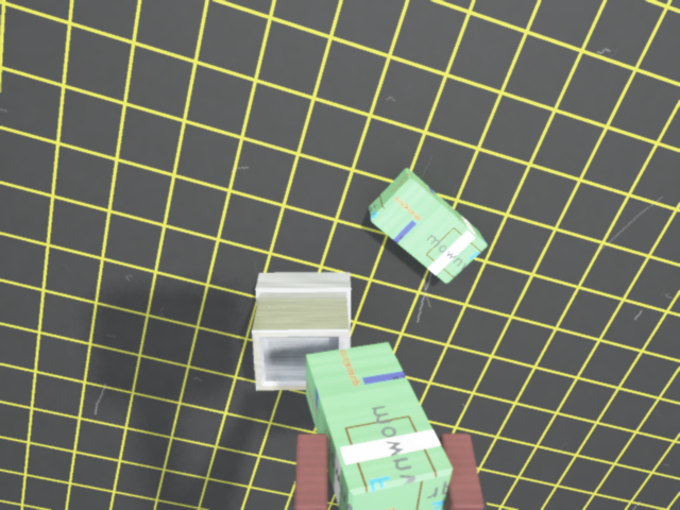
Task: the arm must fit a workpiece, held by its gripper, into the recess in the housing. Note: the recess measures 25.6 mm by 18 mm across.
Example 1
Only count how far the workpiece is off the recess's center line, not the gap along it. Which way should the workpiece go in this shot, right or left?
It should go left.
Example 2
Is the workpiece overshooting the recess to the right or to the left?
right
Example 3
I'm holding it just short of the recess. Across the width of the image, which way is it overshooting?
To the right.
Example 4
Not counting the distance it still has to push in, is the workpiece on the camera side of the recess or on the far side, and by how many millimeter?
On the camera side, 29.9 mm.
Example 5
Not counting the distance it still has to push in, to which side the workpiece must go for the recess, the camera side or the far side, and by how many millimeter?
To the far side, 29.9 mm.
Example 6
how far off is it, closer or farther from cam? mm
closer, 29.9 mm
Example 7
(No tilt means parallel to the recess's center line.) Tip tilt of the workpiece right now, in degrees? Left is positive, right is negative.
+14°
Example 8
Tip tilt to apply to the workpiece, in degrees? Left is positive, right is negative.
-14°
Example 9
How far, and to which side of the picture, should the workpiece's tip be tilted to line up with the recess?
14° to the right
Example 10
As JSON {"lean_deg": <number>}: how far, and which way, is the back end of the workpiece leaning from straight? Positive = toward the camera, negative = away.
{"lean_deg": -6}
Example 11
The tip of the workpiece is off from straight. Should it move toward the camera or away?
away
